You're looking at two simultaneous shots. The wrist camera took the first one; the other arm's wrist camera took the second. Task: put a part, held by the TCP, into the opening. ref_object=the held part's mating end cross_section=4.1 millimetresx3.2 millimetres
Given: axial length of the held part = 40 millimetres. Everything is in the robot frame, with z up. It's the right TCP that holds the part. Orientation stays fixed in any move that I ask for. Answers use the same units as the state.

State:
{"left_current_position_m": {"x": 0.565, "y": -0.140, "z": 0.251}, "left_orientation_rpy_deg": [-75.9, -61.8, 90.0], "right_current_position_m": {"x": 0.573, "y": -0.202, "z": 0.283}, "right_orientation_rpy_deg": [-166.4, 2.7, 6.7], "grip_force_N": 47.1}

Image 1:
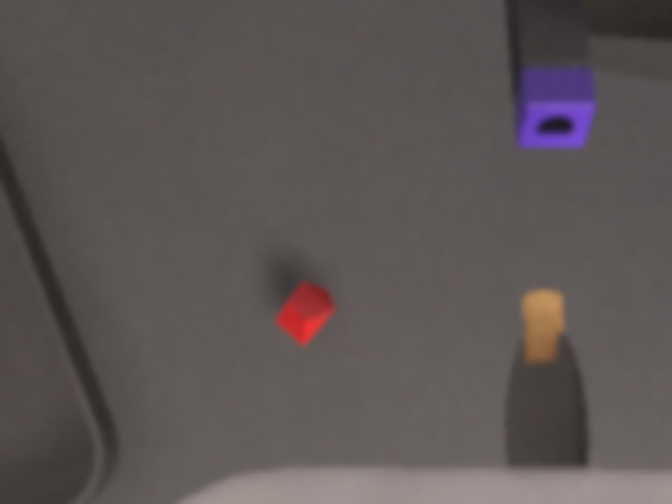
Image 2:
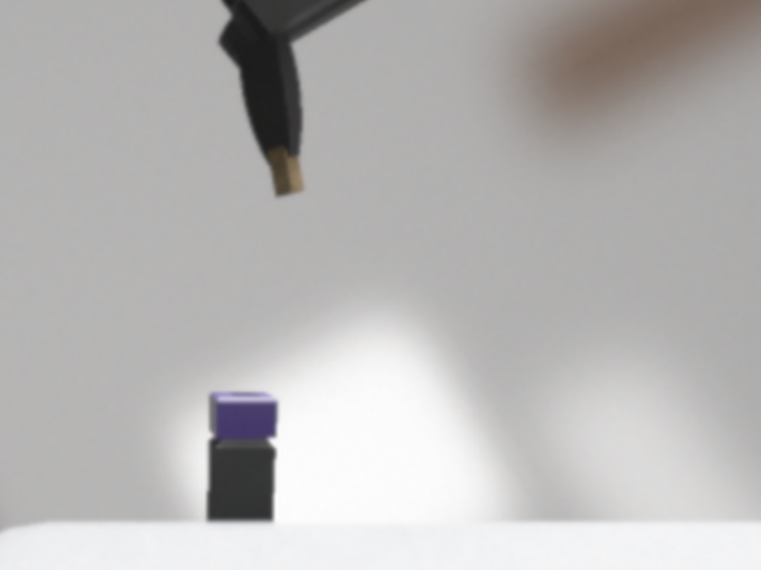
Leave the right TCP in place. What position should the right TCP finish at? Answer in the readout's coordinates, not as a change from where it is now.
{"x": 0.573, "y": -0.202, "z": 0.283}
